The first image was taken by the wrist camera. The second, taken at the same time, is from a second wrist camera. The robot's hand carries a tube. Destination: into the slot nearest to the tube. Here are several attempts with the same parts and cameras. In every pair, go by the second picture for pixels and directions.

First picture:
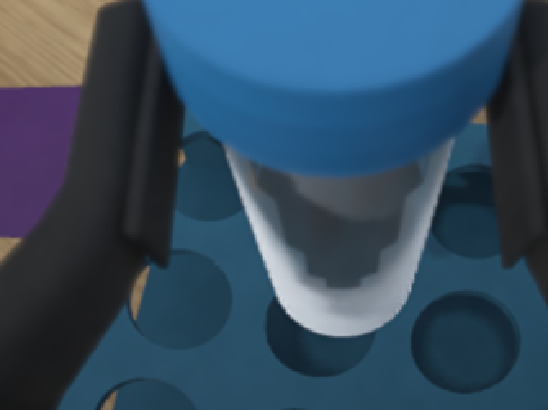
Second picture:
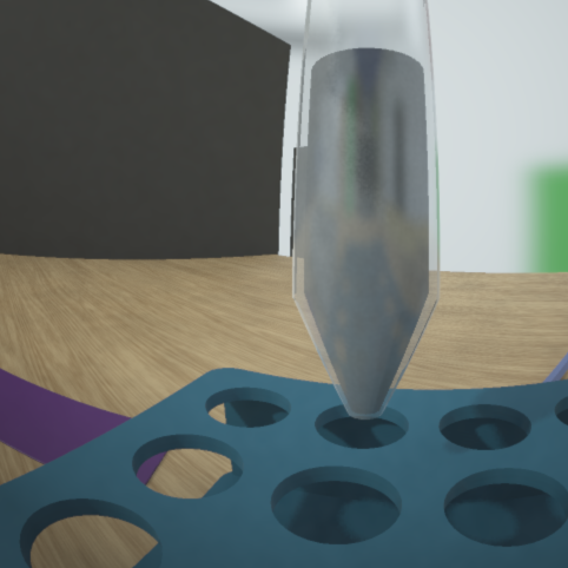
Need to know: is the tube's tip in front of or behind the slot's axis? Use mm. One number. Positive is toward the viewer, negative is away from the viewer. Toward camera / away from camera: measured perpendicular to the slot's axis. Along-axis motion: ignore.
-1.8

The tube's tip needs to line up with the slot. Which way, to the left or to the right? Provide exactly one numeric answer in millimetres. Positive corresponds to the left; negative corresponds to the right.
5.1

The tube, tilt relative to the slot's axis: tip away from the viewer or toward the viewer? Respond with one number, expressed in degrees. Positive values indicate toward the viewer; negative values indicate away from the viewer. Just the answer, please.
3

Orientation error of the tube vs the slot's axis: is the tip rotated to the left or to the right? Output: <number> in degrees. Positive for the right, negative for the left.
1

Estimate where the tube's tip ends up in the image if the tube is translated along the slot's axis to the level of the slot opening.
[362, 495]

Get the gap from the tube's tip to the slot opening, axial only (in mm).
21.9 mm

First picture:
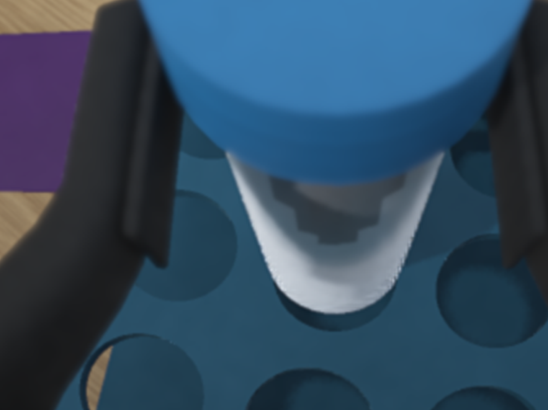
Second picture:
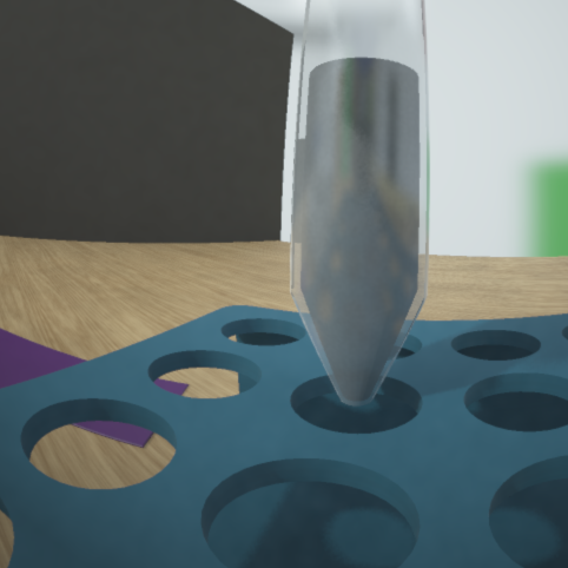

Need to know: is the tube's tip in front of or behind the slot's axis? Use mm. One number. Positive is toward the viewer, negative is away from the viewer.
0.0

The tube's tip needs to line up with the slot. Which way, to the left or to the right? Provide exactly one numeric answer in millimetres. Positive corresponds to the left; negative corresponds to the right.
0.0

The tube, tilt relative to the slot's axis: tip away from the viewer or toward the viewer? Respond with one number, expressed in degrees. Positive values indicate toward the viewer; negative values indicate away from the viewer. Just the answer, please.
0

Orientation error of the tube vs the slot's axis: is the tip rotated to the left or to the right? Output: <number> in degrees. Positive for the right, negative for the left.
0

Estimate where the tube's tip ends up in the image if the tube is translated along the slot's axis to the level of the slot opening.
[356, 399]

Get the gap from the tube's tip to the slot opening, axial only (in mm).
0.1 mm

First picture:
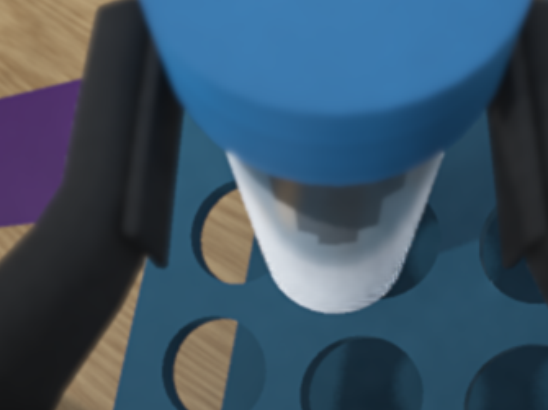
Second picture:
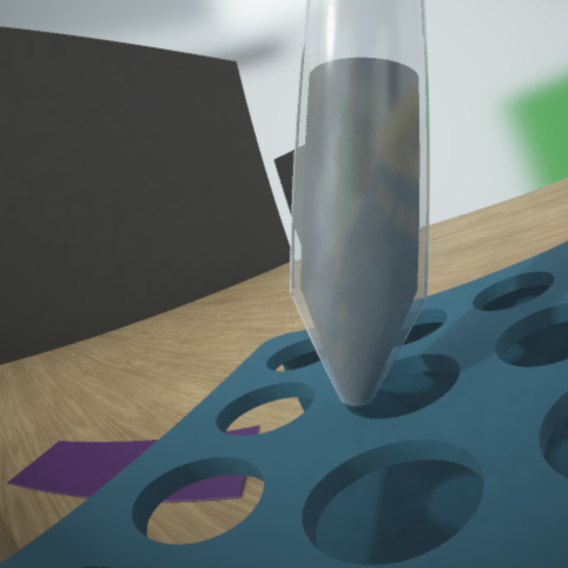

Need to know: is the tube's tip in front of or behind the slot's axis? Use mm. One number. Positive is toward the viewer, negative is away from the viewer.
5.6

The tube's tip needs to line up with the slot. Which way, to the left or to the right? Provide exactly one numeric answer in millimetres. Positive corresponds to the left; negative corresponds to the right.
-9.4

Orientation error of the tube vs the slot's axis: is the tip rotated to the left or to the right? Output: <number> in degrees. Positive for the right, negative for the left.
-20

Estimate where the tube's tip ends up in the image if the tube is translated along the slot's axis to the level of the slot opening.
[362, 411]

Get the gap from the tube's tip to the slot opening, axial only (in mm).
3.4 mm

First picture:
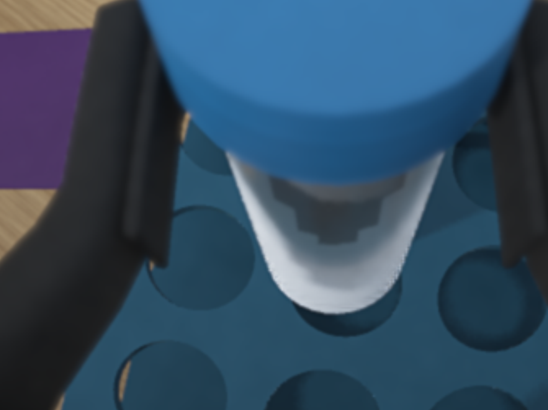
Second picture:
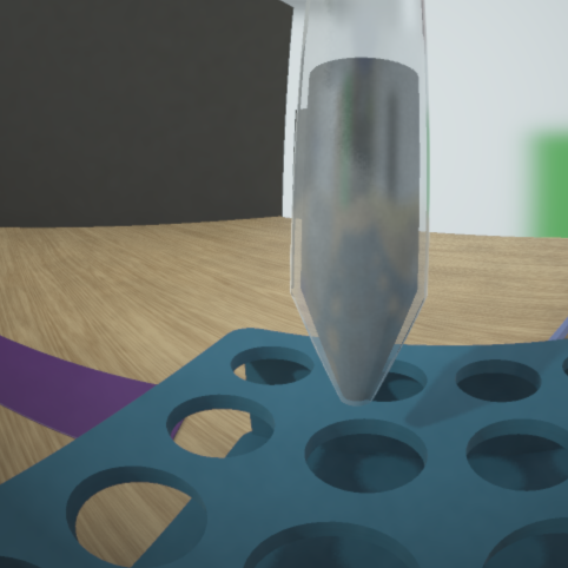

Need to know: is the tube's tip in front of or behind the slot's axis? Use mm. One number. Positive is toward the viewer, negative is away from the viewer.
-0.4

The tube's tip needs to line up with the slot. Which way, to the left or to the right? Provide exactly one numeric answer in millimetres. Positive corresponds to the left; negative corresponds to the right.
-2.2

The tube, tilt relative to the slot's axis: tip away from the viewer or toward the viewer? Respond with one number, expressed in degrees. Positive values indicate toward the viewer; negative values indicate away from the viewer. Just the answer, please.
5

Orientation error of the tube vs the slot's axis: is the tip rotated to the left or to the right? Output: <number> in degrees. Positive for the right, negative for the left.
0

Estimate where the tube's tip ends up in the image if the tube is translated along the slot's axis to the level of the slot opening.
[355, 450]

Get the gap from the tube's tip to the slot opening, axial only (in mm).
14.3 mm
